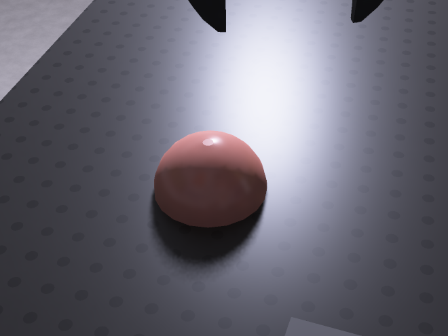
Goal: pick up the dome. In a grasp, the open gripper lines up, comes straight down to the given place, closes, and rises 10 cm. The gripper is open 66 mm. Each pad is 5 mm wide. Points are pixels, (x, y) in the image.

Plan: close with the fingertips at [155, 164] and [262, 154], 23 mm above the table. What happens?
It slips out of the fingers as they lift.
